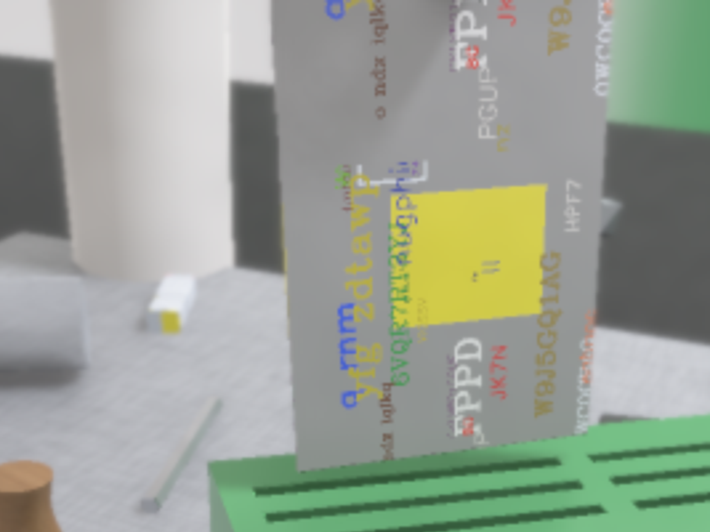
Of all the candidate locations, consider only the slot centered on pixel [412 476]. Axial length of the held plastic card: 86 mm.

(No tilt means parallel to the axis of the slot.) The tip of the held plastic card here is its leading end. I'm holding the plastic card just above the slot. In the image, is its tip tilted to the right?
Yes

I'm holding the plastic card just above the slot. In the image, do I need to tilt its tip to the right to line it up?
No

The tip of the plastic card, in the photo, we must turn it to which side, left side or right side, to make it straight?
left

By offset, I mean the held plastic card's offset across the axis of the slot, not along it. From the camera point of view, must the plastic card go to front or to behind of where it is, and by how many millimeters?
To front, 2.3 mm

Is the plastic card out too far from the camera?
Yes

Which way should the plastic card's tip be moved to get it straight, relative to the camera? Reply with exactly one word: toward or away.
away

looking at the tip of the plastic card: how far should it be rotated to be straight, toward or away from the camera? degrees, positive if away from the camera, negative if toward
+7°

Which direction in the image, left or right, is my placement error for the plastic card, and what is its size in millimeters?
Right, 5.7 mm

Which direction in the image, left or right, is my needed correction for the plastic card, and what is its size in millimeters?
Left, 5.7 mm

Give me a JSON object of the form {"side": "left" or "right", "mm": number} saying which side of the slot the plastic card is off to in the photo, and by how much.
{"side": "right", "mm": 5.7}
